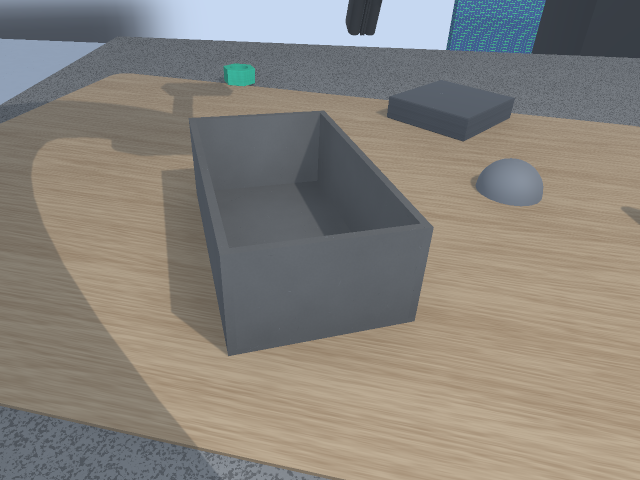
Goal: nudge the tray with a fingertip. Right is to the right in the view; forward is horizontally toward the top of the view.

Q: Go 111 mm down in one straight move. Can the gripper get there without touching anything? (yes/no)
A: no
